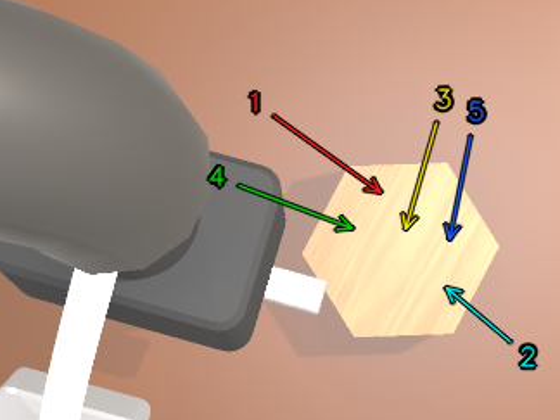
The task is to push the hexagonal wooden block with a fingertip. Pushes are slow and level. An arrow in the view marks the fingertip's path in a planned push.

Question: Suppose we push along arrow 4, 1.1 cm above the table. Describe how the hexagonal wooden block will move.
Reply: It slides along with almost no turn.
